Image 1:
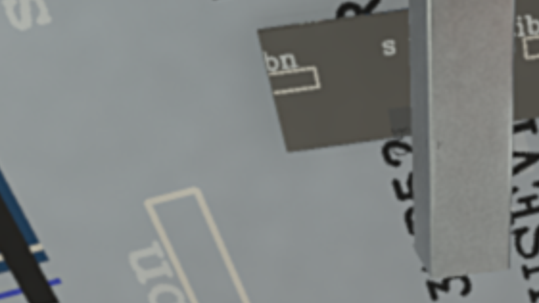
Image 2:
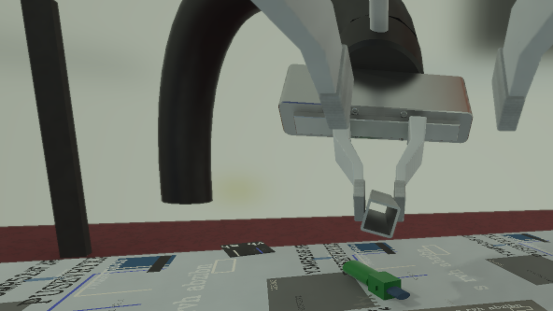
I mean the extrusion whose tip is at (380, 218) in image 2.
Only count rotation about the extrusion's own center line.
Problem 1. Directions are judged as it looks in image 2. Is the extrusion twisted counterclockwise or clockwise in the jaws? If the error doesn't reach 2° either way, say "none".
Clockwise
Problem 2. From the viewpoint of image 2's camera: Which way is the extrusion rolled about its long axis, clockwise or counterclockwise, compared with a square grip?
Clockwise
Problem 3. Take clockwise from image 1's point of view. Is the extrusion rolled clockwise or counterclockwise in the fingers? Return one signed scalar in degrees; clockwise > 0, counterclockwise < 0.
-16
